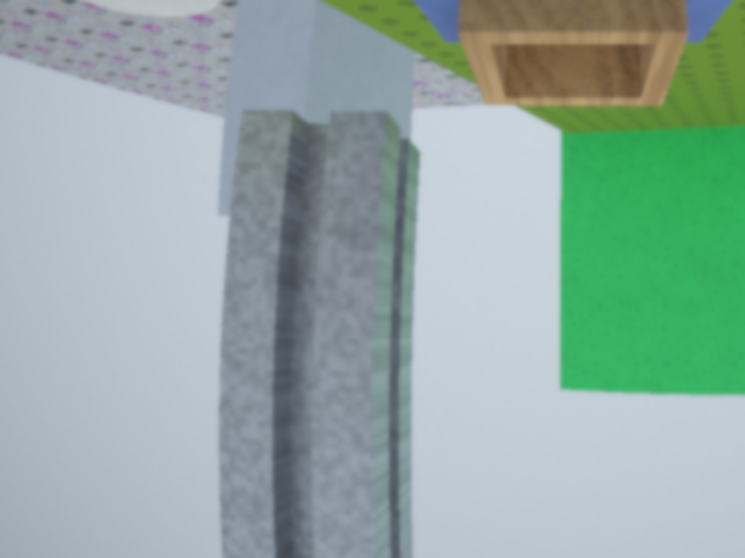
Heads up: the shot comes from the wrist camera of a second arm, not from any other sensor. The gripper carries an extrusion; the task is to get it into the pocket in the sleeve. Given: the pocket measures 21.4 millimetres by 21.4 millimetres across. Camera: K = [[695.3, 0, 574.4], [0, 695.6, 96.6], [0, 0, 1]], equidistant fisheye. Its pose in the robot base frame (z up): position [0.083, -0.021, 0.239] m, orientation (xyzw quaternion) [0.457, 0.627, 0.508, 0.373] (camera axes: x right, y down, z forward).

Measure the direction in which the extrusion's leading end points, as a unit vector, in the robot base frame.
[0.12, 0.04, -0.99]
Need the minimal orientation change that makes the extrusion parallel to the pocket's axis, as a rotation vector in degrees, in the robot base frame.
[0, 0, 0]
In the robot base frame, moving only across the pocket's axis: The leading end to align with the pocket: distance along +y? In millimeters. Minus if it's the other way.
32.3
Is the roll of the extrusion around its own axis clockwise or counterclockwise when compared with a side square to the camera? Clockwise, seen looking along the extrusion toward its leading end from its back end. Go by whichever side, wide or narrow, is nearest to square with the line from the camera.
counterclockwise
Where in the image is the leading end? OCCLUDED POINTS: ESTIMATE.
(336, 132)
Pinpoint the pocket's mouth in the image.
(573, 73)
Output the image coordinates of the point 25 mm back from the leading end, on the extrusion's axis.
(323, 314)
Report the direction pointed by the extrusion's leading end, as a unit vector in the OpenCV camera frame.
[0.00, -0.95, 0.33]
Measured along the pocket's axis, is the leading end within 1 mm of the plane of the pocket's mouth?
no
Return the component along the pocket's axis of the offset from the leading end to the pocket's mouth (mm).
9.9
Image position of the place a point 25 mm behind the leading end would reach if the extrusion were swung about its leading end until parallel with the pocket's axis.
(323, 314)
